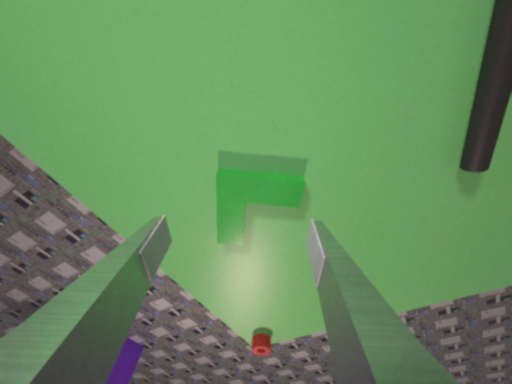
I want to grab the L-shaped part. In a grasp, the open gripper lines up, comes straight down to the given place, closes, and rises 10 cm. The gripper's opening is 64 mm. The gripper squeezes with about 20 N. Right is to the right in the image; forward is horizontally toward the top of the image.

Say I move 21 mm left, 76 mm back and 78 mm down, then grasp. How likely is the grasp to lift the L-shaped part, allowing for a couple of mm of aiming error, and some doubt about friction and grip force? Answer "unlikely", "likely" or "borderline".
unlikely

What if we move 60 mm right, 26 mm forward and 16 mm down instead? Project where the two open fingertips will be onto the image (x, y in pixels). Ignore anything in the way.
(301, 164) and (445, 167)

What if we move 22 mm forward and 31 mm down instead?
(182, 159) and (303, 161)

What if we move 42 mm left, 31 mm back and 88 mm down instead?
(168, 189) and (239, 190)

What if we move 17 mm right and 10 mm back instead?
(208, 244) and (342, 248)

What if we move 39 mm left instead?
(86, 227) and (222, 230)

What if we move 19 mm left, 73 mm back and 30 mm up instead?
(140, 374) and (263, 379)

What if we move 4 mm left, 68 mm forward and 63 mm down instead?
(180, 57) and (297, 58)

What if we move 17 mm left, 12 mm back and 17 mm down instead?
(154, 224) and (269, 227)
